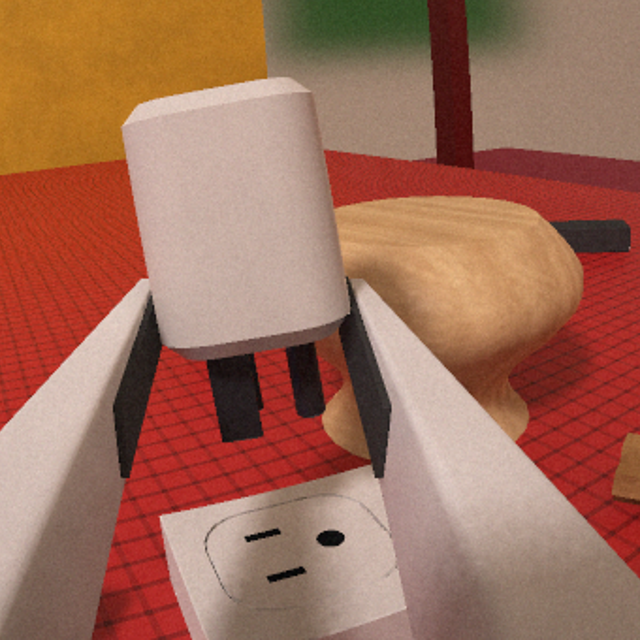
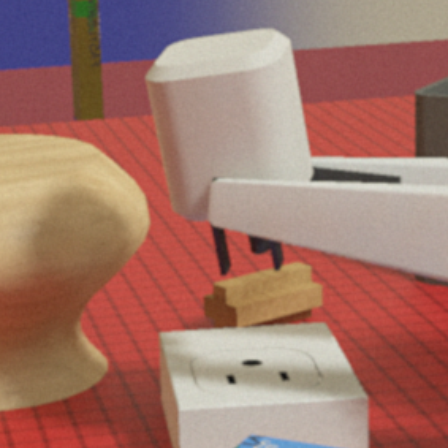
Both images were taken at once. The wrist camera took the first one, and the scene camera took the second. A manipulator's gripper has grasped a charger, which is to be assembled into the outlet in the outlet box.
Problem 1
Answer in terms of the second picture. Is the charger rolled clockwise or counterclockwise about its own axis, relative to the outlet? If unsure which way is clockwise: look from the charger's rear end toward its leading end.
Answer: Clockwise
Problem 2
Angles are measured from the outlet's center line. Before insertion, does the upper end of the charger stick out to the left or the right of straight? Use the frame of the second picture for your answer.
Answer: left
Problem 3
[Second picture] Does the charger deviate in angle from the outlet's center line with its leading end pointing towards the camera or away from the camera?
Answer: Away
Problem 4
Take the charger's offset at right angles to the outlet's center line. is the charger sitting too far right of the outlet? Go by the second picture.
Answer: yes
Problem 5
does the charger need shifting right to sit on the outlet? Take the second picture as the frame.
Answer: no
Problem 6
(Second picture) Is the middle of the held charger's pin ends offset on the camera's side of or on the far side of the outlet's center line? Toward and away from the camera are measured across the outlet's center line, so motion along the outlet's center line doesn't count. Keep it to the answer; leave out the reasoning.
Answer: Camera's side
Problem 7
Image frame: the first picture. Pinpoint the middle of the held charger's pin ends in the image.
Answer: [275, 419]
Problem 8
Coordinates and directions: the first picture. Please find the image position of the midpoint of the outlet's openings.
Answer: [300, 546]
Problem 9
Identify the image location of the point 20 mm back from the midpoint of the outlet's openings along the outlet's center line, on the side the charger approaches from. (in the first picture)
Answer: [295, 456]
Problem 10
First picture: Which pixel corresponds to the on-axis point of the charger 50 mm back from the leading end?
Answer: [219, 111]
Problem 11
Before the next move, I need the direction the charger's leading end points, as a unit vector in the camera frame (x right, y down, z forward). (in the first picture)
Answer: [0.18, 0.98, 0.02]
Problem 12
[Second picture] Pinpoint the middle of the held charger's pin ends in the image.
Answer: [256, 260]
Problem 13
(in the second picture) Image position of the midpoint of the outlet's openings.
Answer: [254, 370]
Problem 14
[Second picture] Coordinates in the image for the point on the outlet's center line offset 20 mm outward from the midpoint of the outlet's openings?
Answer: [252, 291]
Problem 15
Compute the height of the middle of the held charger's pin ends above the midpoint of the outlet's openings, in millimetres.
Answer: 28 mm
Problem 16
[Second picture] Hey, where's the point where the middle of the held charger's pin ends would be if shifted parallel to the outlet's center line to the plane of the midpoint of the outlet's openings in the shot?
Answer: [259, 375]
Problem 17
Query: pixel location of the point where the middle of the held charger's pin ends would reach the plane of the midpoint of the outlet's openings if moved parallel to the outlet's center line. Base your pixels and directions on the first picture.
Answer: [285, 553]
